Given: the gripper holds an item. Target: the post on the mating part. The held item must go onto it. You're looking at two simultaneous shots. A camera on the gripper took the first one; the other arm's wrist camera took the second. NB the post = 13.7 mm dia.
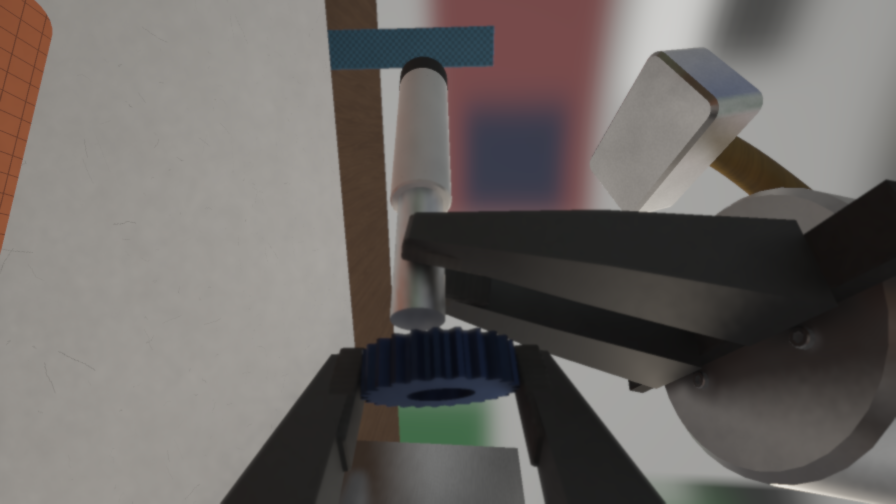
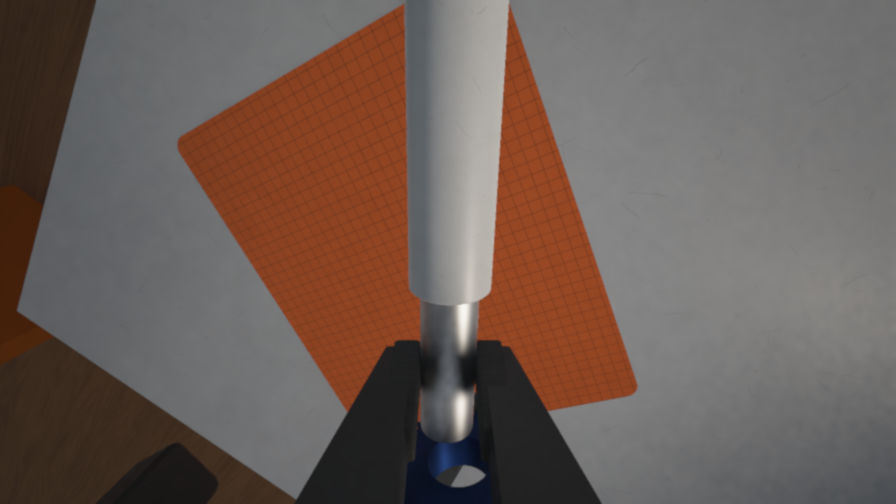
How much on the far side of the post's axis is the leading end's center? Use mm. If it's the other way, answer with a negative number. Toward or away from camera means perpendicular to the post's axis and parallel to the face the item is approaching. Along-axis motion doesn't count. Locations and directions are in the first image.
3.8
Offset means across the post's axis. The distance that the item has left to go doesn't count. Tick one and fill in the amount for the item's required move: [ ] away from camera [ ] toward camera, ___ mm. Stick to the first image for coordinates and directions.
Toward camera, 3.8 mm
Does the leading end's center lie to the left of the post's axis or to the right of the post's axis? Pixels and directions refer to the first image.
Right
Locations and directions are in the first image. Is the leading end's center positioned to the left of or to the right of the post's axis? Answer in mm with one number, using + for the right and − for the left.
5.2
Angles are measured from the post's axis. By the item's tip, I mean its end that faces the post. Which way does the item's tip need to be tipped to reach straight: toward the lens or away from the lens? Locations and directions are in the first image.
Away from the lens, by 4.9°.
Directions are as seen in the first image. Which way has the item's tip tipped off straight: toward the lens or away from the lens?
Toward the lens, by 4.9°.
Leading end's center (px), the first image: [438, 351]
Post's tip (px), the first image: [417, 320]
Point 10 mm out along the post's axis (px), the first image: [417, 359]
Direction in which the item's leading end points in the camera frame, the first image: [-0.06, -0.86, 0.50]
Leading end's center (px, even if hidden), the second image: [459, 459]
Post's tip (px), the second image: [446, 422]
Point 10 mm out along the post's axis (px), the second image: [446, 451]
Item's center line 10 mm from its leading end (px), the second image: [461, 490]
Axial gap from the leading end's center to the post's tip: 6.7 mm
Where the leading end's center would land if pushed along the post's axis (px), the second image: [460, 439]
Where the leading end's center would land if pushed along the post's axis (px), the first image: [438, 326]
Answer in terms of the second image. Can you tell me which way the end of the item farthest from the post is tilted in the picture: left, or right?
Right
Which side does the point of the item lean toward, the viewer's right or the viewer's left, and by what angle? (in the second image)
The viewer's left, 4.8°
